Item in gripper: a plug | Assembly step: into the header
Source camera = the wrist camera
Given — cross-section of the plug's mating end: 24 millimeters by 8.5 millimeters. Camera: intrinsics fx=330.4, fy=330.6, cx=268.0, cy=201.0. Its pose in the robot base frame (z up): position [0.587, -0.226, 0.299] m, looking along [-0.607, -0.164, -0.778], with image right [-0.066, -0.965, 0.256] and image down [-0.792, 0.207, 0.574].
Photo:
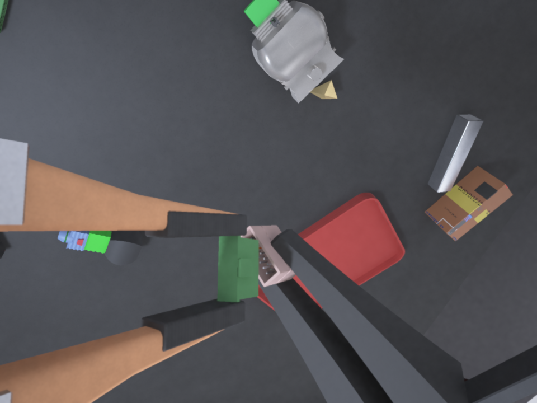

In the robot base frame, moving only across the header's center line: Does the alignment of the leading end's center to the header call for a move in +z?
no
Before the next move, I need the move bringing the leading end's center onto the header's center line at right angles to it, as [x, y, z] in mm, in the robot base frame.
[2.8, 0.5, -4.1]
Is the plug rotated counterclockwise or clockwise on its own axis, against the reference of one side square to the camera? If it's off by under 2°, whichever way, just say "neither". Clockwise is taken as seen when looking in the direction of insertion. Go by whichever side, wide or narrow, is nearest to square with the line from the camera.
neither
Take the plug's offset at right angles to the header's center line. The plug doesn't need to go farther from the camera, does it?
Yes, it does.
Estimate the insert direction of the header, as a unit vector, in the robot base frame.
[-0.57, -0.67, -0.47]
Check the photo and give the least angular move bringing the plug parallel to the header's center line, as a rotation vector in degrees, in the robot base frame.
[-4, -3, 10]
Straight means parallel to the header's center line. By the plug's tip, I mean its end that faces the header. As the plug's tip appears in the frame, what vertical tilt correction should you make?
Tip tilted up
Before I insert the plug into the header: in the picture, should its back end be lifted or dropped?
Dropped
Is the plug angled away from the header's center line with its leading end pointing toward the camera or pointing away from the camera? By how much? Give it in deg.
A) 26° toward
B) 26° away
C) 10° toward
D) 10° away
D
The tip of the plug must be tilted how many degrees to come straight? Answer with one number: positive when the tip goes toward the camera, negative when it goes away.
+10°
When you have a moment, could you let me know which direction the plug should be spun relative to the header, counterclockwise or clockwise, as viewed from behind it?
Counterclockwise
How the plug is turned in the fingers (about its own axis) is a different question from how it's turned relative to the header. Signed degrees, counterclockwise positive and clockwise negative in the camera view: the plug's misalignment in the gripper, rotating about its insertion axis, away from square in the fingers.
4°
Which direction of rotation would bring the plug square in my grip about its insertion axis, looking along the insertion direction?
Clockwise
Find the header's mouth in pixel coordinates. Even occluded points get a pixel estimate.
(256, 255)
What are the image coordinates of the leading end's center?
(250, 267)
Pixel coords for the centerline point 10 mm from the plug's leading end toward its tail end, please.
(238, 267)
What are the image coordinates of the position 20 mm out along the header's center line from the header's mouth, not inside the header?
(228, 260)
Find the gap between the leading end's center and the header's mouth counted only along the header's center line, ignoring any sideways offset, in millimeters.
7
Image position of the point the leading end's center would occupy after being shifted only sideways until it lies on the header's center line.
(246, 257)
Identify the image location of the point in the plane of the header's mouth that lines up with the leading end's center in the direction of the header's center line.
(260, 265)
